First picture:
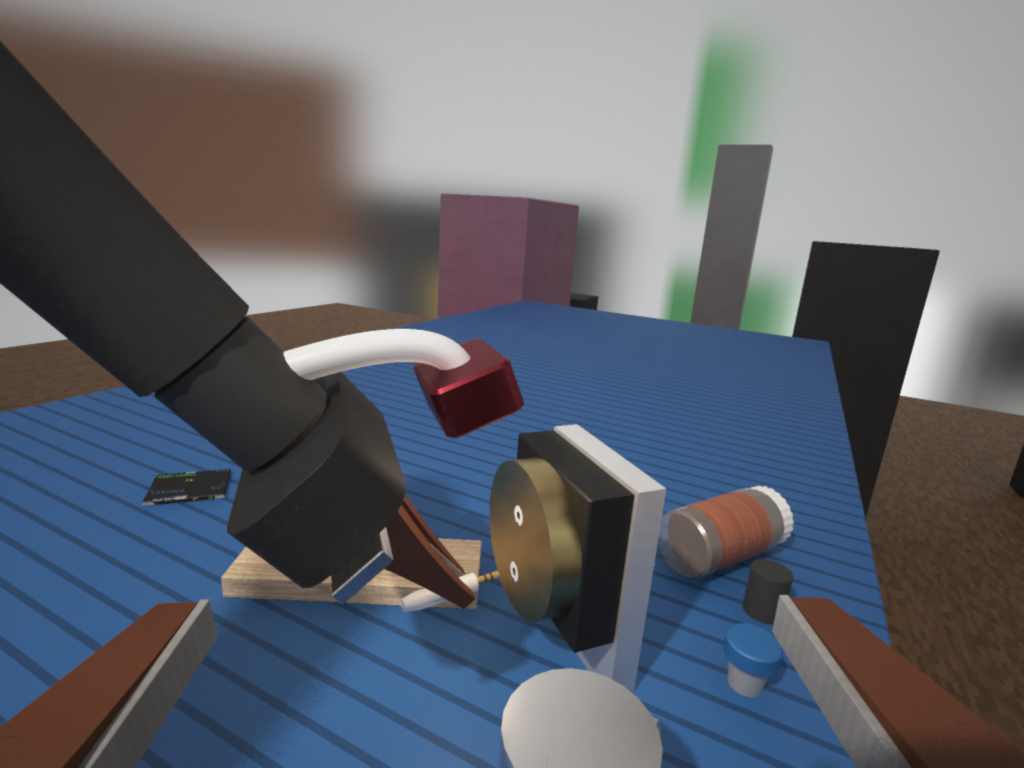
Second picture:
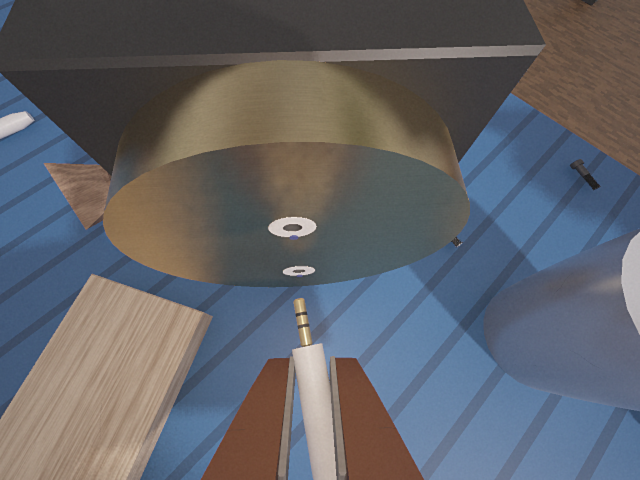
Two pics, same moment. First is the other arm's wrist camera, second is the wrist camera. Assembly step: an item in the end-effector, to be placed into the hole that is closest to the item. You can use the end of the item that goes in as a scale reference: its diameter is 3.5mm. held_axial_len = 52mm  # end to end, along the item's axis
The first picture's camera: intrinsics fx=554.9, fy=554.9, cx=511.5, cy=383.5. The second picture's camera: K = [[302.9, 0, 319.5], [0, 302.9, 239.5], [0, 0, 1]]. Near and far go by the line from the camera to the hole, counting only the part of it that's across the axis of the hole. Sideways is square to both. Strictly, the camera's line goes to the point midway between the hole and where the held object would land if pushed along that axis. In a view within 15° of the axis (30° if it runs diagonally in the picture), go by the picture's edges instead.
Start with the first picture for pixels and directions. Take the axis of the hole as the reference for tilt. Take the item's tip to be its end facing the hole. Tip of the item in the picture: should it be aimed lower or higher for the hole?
lower

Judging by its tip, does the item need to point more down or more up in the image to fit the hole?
down

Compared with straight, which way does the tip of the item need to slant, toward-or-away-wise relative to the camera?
Toward the camera
